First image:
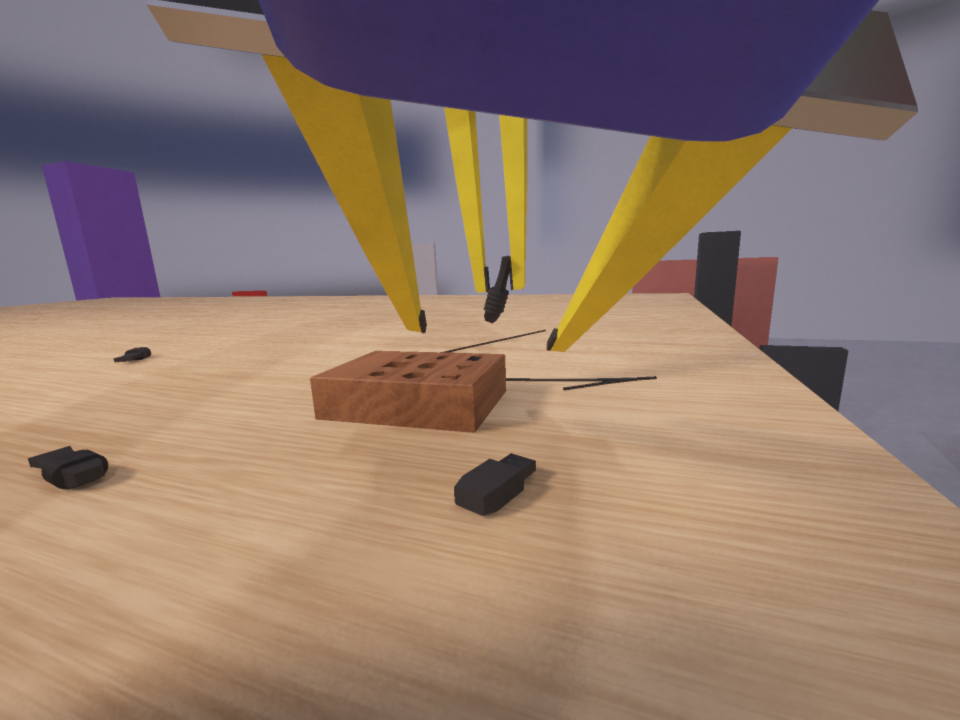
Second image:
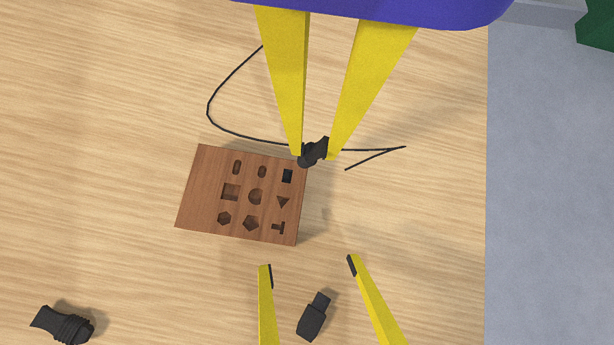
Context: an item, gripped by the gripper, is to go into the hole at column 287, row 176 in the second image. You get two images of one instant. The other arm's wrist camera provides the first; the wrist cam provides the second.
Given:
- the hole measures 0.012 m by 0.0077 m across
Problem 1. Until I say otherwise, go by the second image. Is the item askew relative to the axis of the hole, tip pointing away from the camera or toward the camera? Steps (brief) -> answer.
Tip at (301, 159)
30 mm back along its center line: (318, 150)
If it were straight, that would be at (304, 144)
The difference has a component of 2.5 px toward the camera
At about 1.4 px/mm, that's 2.5 / 1.4 = 1.8 mm
Its rear end leans asin(1.8 / 30) = 3° that way, so its tip points away from the camera
=> away

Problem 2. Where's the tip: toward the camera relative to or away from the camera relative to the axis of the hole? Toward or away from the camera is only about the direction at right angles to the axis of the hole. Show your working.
The second image: tip at (301, 159), hole at (287, 176)
The first image: tip at (490, 321), hole at (474, 358)
Let g be the gap along the axis, d the offset away from the second image's camera, and s the offset to the right in the second image
s ≈ 8.6 mm
In the second image it looks 14.0 mm out along the axis: 0.27 g + 0.96 d - 0.07 s = 14.0
In the first image it looks 22.7 mm out along the axis: 0.97 g + 0.22 d - 0.07 s = 22.7
Solving: g = 22.0 mm, d = 9.0 mm
=> away

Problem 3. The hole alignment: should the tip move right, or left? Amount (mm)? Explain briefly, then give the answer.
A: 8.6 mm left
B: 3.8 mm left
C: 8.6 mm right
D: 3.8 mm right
Tip at (301, 159), hole at (287, 176)
Gap along the axis ≈ 21.8 mm
Pushed straight in, it lands at (299, 167)
Its miss has a component of 10.3 px right
Scale that way ≈ 1.2 px/mm
Offset = 10.3 / 1.2 = 8.6 mm
=> A

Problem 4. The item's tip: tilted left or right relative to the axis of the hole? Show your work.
Tip at (301, 159)
30 mm back along its center line: (318, 150)
If it were straight, that would be at (304, 144)
The difference has a component of 14.4 px right
At about 1.51 px/mm, that's 14.4 / 1.51 = 9.5 mm
Its rear end leans asin(9.5 / 30) = 18° that way, so its tip points left
=> left
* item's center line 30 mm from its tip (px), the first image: (503, 273)
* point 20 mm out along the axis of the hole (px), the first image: (472, 326)
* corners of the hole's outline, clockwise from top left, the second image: (283, 168), (293, 170), (290, 183), (281, 182)
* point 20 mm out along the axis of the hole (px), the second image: (287, 169)
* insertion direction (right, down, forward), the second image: [-0.10, 0.29, 0.95]
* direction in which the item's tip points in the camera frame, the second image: [-0.40, 0.16, 0.90]
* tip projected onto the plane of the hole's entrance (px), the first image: (491, 355)
